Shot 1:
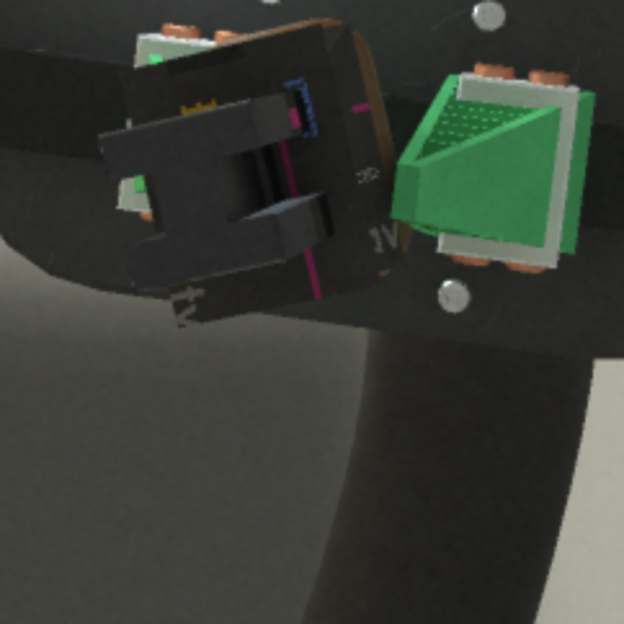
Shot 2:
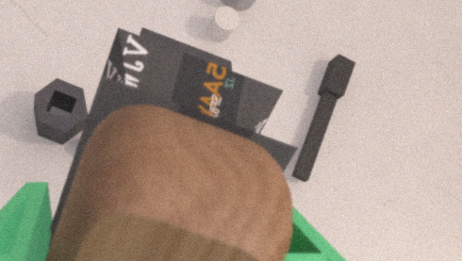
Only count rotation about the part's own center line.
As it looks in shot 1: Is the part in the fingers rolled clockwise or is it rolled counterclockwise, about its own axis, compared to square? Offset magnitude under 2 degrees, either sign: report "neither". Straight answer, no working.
counterclockwise
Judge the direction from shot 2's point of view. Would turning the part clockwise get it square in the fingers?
no
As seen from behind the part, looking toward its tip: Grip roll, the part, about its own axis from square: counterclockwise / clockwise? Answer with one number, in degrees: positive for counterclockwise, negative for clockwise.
-20
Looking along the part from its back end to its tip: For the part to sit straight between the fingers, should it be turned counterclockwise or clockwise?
counterclockwise
